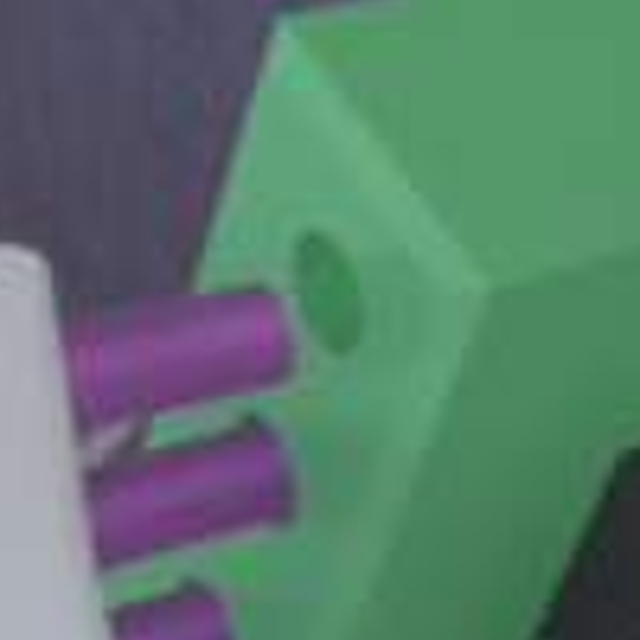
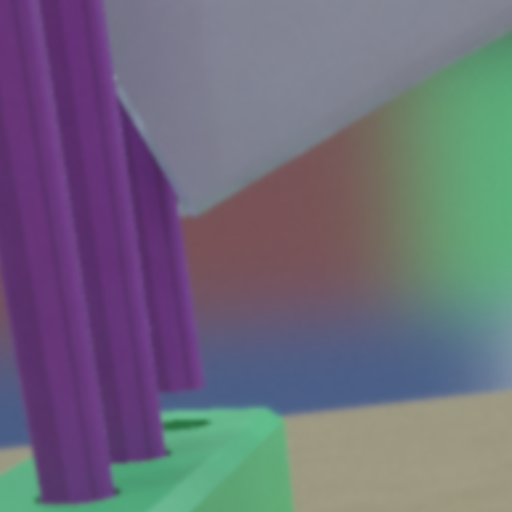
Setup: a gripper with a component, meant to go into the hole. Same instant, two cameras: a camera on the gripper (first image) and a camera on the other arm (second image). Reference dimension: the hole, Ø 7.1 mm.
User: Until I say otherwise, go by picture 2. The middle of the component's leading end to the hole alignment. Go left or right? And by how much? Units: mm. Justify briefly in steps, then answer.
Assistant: Tip at (175, 388), hole at (178, 424)
Gap along the axis ≈ 4.0 mm
Pushed straight in, it lands at (180, 427)
Its miss has a component of 1.6 px right
Scale that way ≈ 9.65 px/mm
Offset = 1.6 / 9.65 = 0.2 mm
=> 0.2 mm left

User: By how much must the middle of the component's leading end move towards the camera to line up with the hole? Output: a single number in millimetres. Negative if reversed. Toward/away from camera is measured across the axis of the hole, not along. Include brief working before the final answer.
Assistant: Picture 2: tip at (175, 388), hole at (178, 424)
Picture 1: tip at (267, 333), hole at (327, 292)
Let g be the gap along the axis, d the offset away from picture 2's camera, and s the offset to the right in picture 2
s ≈ 0.2 mm
In picture 2 it looks 3.7 mm out along the axis: 0.99 g + 0.16 d = 3.7
In picture 1 it looks 1.4 mm across the axis (down is positive): -0.77 d + 0.63 s = 1.4
Solving: g = 4.0 mm, d = -1.7 mm
=> -1.7

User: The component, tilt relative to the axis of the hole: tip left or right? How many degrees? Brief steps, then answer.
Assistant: Tip at (175, 388)
20 mm back along its center line: (142, 182)
If it were straight, that would be at (147, 181)
The difference has a component of 4.6 px left
At about 10.43 px/mm, that's 4.6 / 10.43 = 0.4 mm
Its rear end leans asin(0.4 / 20) = 1° that way, so its tip points right
=> 1 degree right
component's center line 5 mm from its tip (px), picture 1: (191, 351)
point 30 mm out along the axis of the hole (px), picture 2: (136, 115)
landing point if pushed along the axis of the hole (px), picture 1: (326, 317)
